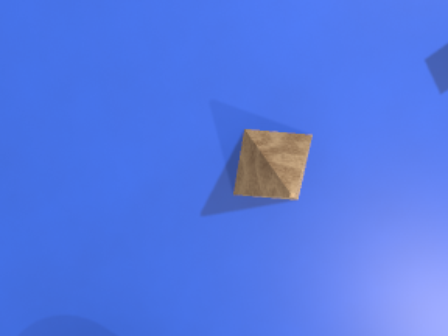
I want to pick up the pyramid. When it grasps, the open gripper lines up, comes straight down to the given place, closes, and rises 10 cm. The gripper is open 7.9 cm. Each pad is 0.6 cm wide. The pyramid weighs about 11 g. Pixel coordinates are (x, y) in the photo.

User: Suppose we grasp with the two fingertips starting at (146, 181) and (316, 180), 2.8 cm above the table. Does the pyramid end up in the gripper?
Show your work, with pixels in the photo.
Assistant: Way in: clear.
The fingers overlap it by 1.7 cm from their tips.
Width at the pads: 1.3 cm
Once gripped, the pads press on it about 20° from head-on.
Weight: about 11 g
Center of mass: (276, 172), 0.1 cm horizontally from the middle of where it's gripped
The pads can hold that.
Answer: Yes.
